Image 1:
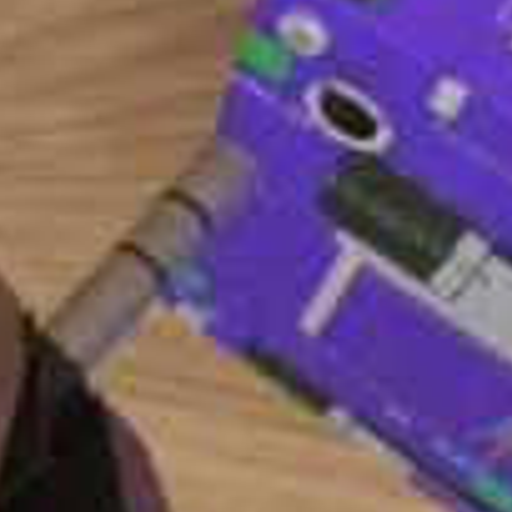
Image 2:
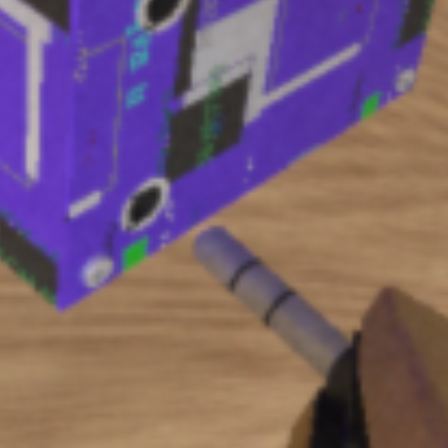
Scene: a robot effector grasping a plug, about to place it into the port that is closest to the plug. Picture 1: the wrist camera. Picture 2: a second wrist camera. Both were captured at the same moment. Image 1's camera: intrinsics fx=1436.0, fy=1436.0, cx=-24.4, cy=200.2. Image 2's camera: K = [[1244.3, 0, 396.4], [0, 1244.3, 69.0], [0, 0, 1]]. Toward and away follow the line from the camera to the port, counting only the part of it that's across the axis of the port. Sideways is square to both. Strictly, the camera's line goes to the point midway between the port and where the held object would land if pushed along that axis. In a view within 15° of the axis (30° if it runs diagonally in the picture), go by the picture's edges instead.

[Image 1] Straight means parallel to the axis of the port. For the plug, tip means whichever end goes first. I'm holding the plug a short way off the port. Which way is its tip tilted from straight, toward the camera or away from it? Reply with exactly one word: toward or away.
away
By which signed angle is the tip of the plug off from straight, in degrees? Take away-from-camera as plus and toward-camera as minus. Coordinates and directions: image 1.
+3°
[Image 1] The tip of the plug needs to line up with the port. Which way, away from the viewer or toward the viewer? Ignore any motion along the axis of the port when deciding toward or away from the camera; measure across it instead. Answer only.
toward
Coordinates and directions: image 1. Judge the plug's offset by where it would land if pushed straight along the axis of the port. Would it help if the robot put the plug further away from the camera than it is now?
No
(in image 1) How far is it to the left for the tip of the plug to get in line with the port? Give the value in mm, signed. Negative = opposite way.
-5.6
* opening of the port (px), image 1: (347, 116)
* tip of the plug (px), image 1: (241, 155)
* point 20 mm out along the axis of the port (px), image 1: (228, 265)
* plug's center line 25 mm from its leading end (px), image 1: (84, 327)
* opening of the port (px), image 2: (145, 204)
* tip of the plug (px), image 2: (204, 239)
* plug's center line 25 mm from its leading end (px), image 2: (321, 345)
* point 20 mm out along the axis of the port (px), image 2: (244, 282)
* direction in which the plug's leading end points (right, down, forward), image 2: [-0.73, -0.54, 0.42]
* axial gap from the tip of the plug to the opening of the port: 6.4 mm
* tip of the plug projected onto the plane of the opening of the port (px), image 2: (174, 216)
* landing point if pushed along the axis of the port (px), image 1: (276, 112)
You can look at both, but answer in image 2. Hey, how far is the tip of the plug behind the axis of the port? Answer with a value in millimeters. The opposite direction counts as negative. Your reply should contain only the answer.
9.3
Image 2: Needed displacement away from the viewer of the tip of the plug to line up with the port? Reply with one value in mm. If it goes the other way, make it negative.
-9.3
